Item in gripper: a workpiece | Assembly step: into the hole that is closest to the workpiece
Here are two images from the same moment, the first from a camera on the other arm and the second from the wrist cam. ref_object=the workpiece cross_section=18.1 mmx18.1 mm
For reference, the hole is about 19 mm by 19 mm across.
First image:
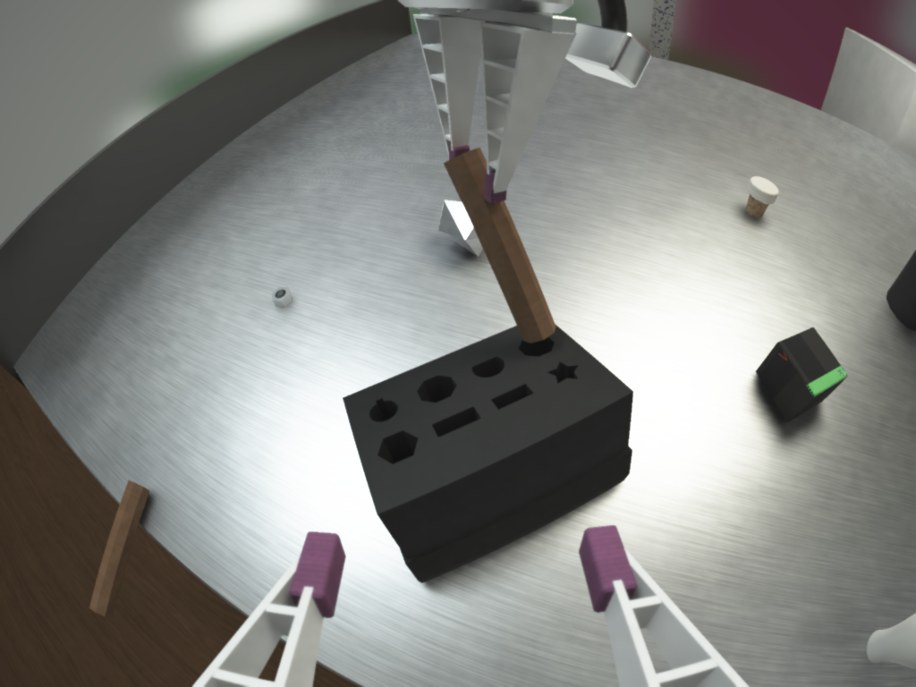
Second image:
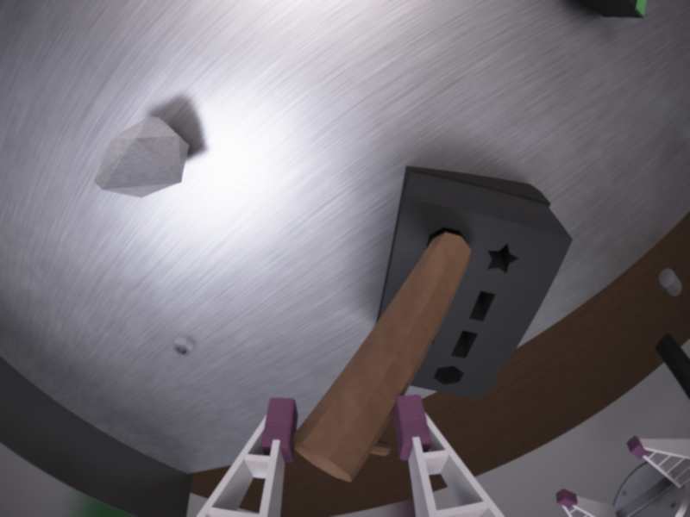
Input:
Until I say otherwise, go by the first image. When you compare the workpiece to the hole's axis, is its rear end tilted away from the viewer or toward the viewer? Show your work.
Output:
If it were straight, the workpiece would be seen about 55° from end-on
It's seen about 66° from end-on
Its rear end leans 66 - 55 = 11° away from the viewer, so its tip points toward the viewer
Final answer: away
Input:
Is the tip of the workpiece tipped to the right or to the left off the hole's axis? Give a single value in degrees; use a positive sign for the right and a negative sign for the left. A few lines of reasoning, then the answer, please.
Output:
Tip at (539, 333)
50 mm back along its center line: (504, 250)
If it were straight, that would be at (528, 249)
The difference has a component of 24.3 px to the left
At about 2.01 px/mm, that's 24.3 / 2.01 = 12.1 mm
Its rear end leans asin(12.1 / 50) = 14° that way, so its tip points to the right
Final answer: +14
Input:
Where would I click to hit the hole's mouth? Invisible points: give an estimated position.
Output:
(536, 345)
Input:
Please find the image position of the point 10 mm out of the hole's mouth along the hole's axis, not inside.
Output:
(534, 330)
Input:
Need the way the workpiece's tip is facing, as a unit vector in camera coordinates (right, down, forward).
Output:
[0.41, 0.84, 0.36]
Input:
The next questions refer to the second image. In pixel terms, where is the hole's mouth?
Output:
(446, 246)
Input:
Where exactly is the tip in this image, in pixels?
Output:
(450, 251)
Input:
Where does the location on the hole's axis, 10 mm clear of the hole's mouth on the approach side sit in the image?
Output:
(447, 257)
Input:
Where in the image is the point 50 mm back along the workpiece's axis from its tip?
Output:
(407, 328)
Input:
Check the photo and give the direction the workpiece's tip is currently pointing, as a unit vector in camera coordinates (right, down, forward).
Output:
[0.52, -0.54, 0.66]
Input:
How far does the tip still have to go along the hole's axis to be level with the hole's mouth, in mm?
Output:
8.0 mm
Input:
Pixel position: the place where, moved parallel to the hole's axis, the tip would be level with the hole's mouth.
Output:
(450, 243)
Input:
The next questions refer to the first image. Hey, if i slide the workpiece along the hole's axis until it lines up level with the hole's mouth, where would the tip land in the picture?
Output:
(541, 345)
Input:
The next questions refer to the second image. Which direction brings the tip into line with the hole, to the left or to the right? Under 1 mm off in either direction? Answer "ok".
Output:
left
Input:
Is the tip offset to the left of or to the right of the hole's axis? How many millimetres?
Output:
right, 1.8 mm
